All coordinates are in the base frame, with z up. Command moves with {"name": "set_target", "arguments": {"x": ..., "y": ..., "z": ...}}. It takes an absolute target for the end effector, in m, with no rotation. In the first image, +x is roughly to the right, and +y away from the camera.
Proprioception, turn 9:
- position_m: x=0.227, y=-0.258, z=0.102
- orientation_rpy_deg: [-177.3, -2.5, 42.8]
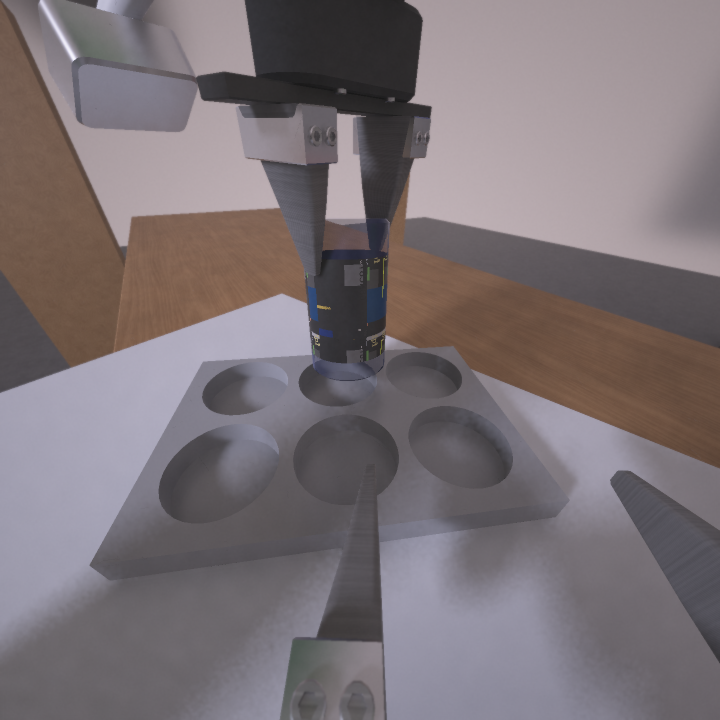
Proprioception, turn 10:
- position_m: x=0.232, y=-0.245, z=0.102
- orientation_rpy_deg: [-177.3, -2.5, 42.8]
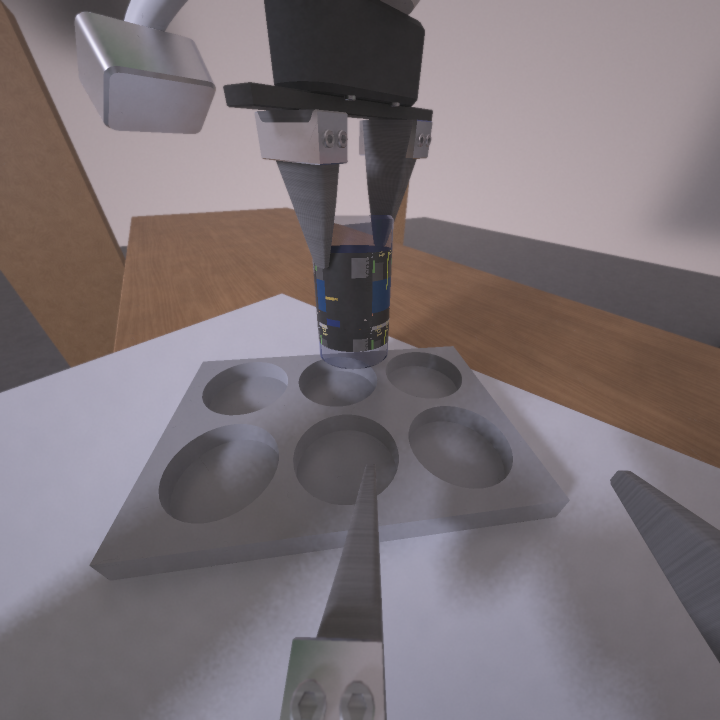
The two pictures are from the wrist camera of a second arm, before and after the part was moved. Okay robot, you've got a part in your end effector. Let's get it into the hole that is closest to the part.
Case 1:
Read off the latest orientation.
[-177.3, -2.5, 42.8]

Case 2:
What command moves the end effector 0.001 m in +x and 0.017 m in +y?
{"name": "set_target", "arguments": {"x": 0.233, "y": -0.228, "z": 0.102}}
